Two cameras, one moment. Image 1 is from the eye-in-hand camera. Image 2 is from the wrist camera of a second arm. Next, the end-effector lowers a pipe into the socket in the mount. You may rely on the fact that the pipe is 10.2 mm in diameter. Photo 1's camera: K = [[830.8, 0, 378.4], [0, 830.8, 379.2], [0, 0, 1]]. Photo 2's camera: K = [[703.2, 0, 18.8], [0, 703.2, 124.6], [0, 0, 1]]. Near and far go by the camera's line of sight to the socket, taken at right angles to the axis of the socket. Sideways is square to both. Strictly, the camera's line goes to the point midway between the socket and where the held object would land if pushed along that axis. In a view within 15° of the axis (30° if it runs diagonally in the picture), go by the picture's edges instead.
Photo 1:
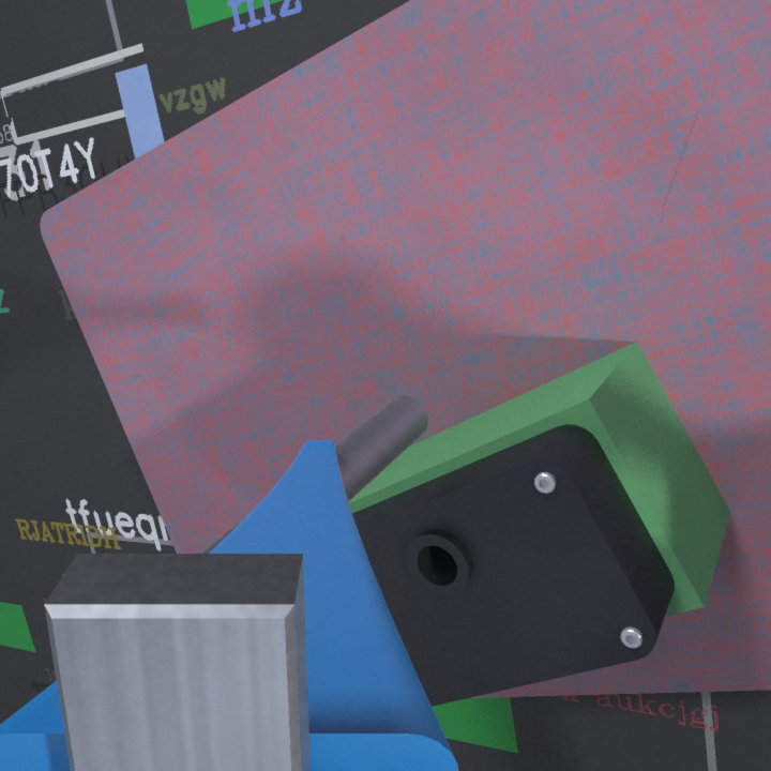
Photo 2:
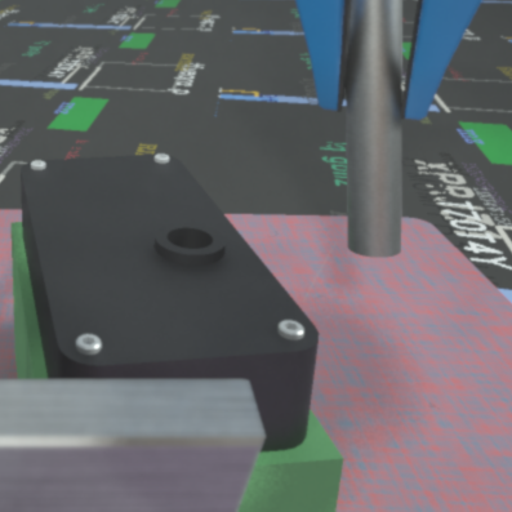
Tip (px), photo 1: (407,416)
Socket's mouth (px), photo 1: (436,565)
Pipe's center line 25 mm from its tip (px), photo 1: (343,471)
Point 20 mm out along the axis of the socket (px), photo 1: (398,610)
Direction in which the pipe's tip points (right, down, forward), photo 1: [0.53, -0.40, 0.75]
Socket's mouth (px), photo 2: (189,238)
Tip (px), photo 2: (374,248)
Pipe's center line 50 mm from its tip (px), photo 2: (373,10)
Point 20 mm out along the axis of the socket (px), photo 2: (194,157)
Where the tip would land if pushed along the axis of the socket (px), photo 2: (372,261)
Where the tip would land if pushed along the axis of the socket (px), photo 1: (414,411)

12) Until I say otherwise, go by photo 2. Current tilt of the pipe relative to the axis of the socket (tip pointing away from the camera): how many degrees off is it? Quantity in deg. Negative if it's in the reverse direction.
-5

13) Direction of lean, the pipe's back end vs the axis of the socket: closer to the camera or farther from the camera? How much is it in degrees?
Farther, 5°
